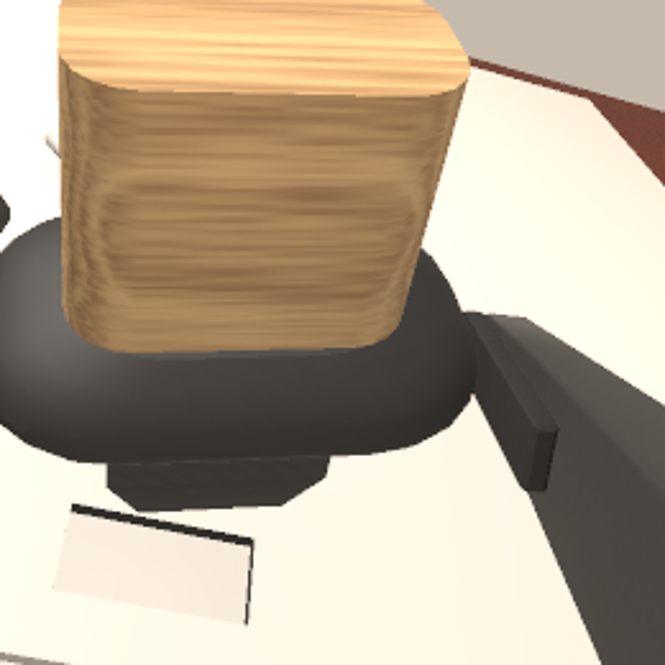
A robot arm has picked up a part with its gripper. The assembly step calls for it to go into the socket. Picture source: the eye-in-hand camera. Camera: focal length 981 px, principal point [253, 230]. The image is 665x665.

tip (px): [208, 481]
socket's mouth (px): [158, 562]
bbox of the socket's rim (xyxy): [52, 502, 254, 625]
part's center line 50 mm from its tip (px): [244, 191]
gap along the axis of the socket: 20.7 mm
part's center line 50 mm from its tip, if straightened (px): [310, 224]
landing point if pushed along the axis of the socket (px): [179, 553]
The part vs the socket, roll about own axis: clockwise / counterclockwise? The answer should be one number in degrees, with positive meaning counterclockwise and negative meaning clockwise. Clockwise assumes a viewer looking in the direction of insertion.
11
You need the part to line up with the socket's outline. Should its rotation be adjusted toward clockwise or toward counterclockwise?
It should be adjusted toward clockwise.
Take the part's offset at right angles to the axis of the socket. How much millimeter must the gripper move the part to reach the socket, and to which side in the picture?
2.4 mm to the left
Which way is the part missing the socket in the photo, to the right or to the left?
It's missing it to the right.
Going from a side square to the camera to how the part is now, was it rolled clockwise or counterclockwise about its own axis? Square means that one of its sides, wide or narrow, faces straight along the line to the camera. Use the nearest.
counterclockwise
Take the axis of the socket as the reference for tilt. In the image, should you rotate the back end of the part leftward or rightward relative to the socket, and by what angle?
Rightward, 9°
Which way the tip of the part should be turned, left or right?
It should be turned to the left.
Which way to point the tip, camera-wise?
Away from the camera.
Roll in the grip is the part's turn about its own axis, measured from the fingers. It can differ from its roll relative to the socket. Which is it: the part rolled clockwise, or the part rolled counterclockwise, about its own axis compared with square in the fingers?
counterclockwise
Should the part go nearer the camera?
Yes
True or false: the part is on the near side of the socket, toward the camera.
False
